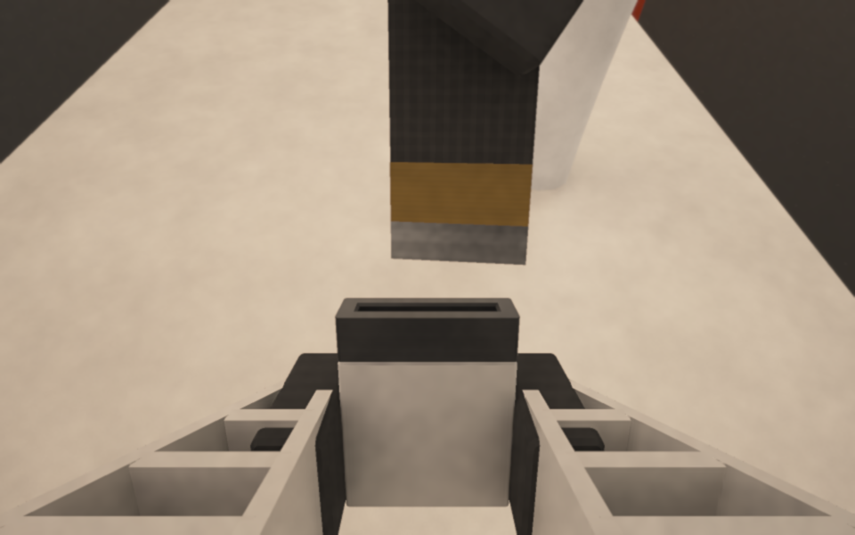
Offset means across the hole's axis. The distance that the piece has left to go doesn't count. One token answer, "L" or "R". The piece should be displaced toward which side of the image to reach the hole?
L
